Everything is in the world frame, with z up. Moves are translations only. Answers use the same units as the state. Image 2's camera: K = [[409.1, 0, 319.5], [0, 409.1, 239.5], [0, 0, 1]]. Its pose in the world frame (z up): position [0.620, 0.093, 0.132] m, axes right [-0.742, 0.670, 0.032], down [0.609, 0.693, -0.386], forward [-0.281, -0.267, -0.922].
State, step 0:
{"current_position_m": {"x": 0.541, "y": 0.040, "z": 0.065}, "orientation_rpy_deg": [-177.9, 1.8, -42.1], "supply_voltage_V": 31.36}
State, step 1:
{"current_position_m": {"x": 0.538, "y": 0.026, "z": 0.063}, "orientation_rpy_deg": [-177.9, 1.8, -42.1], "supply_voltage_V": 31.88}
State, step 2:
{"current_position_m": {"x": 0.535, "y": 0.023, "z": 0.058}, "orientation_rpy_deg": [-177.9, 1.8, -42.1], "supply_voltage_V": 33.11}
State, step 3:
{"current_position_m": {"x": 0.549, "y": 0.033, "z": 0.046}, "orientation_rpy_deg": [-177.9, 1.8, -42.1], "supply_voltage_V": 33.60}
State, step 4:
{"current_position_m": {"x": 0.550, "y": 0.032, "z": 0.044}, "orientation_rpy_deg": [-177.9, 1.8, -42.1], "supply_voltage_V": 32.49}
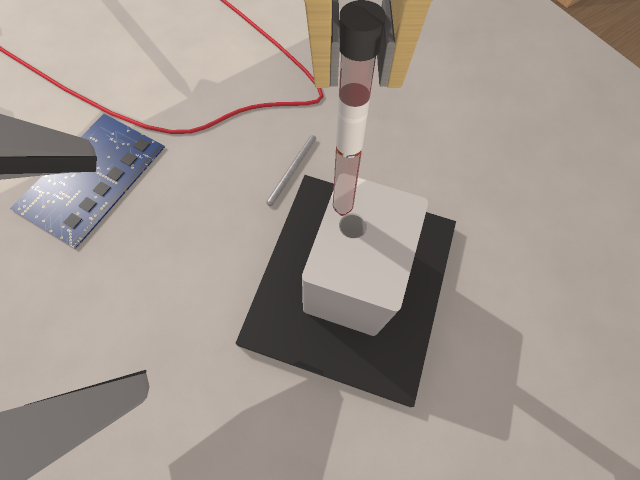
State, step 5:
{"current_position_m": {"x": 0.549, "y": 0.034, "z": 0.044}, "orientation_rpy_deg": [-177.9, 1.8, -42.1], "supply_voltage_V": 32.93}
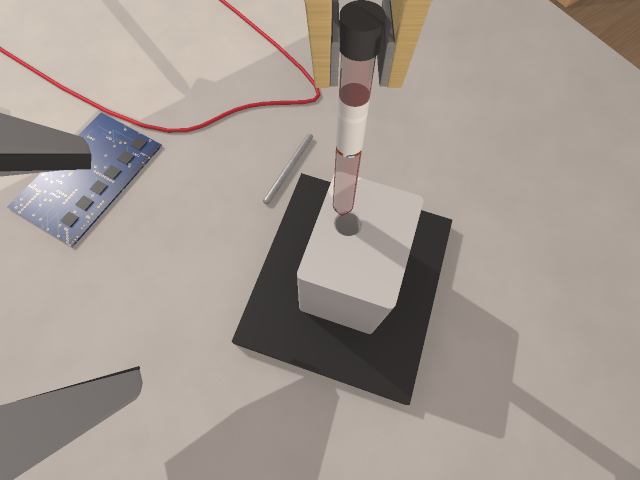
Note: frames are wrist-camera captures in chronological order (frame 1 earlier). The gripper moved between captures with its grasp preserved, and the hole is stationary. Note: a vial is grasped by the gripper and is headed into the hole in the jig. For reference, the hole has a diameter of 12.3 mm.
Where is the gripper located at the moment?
{"x": 0.549, "y": 0.034, "z": 0.044}
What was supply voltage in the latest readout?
32.93 V
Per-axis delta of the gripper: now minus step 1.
{"x": 0.011, "y": 0.008, "z": -0.019}
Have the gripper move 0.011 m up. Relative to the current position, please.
{"x": 0.000, "y": 0.000, "z": 0.011}
